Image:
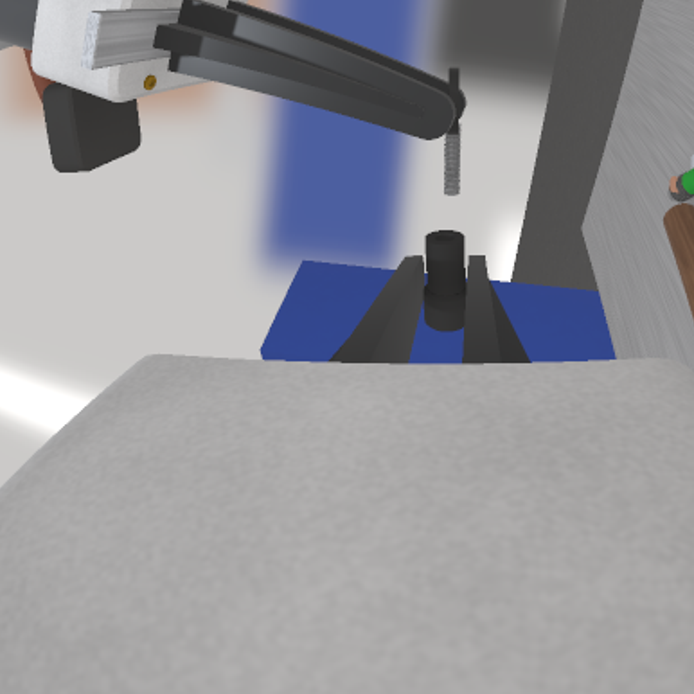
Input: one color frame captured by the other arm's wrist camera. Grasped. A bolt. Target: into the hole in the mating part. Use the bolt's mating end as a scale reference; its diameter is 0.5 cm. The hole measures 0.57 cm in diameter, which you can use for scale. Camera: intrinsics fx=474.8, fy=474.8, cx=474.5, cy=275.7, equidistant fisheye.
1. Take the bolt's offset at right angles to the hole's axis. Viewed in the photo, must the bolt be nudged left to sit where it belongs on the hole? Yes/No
Yes

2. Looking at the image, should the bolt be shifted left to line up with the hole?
Yes

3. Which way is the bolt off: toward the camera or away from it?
Away from the camera, 10.4 mm.

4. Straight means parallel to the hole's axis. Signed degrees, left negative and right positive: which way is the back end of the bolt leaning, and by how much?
+2°

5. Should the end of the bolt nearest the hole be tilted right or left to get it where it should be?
right

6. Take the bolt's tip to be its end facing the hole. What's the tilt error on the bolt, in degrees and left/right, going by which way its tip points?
2° left
